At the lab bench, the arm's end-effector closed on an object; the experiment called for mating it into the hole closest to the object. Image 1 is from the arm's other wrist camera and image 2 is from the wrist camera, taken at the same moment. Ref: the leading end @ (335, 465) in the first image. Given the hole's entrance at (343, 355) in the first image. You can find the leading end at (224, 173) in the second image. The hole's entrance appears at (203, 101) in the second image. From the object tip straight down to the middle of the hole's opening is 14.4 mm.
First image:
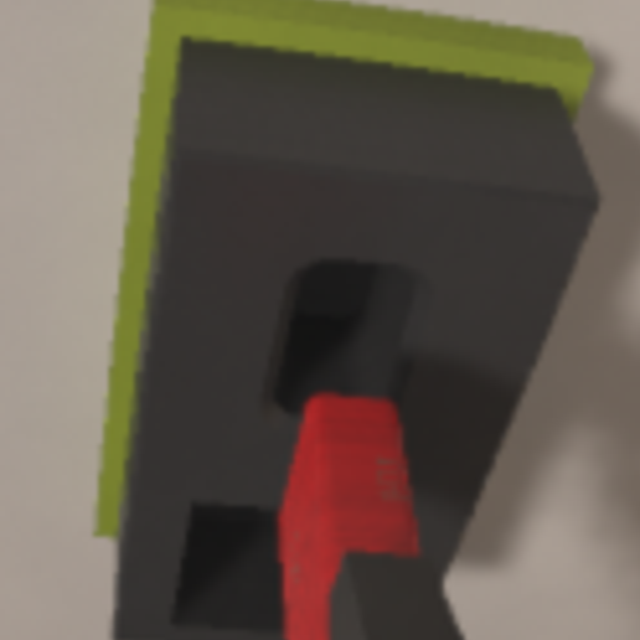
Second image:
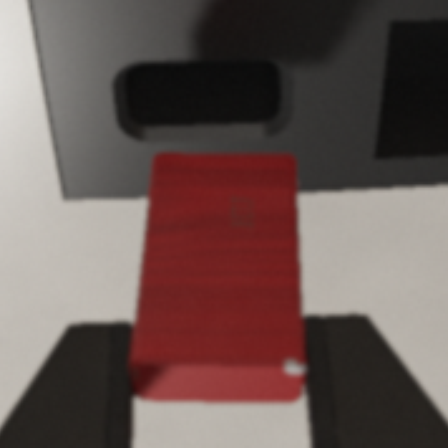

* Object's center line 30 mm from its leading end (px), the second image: (218, 347)
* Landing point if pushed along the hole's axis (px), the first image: (326, 370)
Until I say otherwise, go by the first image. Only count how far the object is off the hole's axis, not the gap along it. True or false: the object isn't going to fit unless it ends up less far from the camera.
True
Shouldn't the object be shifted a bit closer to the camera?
Yes
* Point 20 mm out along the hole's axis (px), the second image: (206, 195)
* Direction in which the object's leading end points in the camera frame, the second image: [0.05, -0.60, 0.80]
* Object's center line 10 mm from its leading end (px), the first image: (343, 535)
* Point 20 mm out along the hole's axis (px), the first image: (357, 489)
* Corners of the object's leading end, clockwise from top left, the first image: (313, 394), (392, 401), (354, 528), (282, 523)
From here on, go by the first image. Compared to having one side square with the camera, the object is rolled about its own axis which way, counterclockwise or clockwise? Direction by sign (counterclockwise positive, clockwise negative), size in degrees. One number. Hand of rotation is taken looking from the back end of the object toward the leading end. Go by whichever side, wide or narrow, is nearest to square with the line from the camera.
-15
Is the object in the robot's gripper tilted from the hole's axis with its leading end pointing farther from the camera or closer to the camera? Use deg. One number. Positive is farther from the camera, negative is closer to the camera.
3
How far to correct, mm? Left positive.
-2.1 mm
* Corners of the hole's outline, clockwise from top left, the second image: (121, 70), (283, 65), (281, 130), (128, 135)
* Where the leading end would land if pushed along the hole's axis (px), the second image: (221, 107)
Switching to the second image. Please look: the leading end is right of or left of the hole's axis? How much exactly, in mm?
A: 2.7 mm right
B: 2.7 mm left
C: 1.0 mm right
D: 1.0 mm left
A
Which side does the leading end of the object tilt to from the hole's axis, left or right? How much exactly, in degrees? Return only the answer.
Right, 3°
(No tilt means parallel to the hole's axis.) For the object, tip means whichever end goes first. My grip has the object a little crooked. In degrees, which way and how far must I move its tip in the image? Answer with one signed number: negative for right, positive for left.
3°
